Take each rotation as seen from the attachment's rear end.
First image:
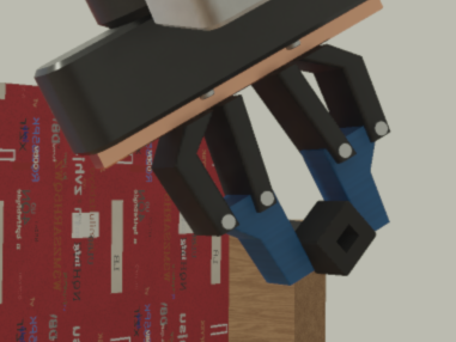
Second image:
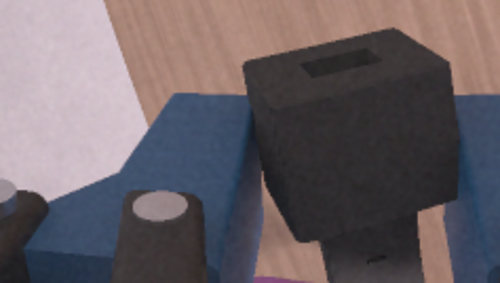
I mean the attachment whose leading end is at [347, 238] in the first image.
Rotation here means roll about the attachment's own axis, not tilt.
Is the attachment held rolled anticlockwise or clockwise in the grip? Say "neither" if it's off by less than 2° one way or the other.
clockwise
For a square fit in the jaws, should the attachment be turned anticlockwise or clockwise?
anticlockwise
